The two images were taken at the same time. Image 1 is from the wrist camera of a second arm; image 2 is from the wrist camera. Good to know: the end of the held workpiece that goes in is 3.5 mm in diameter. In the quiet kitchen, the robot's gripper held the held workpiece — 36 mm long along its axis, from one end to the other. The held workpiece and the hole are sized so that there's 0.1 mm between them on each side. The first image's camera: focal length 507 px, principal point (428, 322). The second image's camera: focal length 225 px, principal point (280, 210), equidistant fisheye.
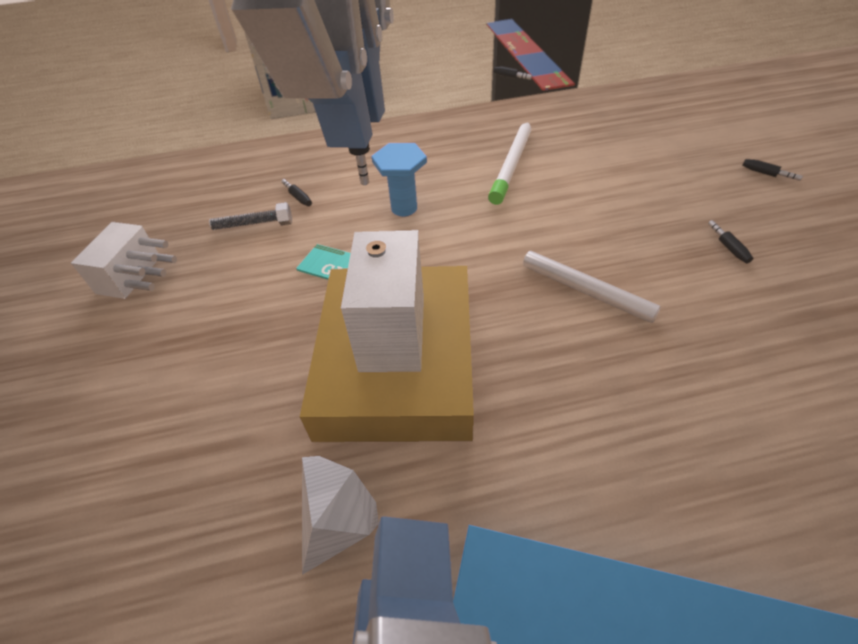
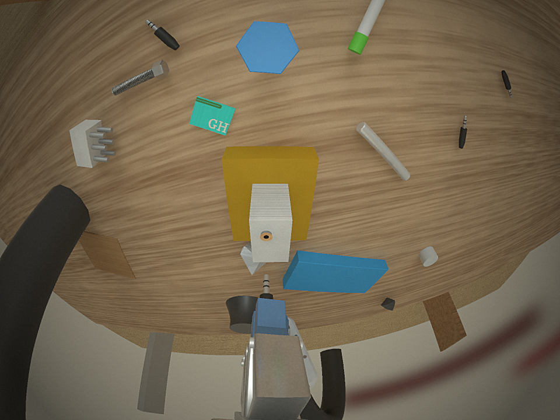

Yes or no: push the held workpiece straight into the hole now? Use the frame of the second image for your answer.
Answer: Yes. It's lined up and straight, so guide it straight in.

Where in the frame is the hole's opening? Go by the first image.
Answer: (376, 247)

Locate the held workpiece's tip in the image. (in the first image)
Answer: (365, 183)

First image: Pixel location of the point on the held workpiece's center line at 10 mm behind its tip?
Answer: (361, 160)

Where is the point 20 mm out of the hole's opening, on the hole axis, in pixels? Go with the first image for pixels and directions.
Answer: (369, 208)

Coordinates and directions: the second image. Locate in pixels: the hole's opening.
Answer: (266, 237)

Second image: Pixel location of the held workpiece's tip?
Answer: (266, 275)

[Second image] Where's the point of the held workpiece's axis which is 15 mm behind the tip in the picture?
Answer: (266, 297)

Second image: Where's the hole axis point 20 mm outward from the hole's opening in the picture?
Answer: (266, 260)

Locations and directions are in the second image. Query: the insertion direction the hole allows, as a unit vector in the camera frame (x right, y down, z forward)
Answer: [-0.04, -0.65, 0.76]

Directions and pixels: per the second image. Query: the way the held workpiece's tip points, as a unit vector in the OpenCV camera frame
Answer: [-0.04, -0.65, 0.76]

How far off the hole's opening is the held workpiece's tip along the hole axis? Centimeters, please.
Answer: 3.13 cm

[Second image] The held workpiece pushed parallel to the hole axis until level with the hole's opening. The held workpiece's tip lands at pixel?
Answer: (266, 236)

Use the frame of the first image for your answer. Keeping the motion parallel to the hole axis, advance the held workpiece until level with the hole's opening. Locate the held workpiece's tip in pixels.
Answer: (375, 247)
